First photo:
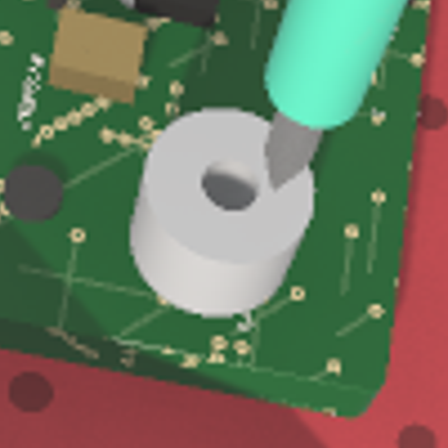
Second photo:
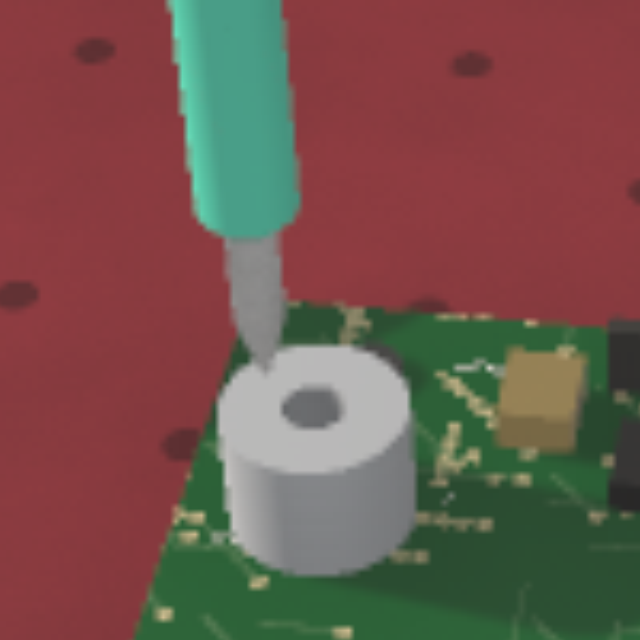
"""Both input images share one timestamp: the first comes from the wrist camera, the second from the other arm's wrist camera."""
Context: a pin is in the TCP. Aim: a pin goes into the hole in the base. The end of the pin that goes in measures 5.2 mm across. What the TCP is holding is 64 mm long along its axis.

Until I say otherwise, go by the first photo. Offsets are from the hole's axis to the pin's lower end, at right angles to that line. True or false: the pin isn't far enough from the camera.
True

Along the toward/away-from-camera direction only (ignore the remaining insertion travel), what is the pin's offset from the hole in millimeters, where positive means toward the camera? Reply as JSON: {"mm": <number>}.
{"mm": 3}

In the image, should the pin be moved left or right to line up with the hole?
Left

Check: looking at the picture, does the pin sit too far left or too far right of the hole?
Too far right
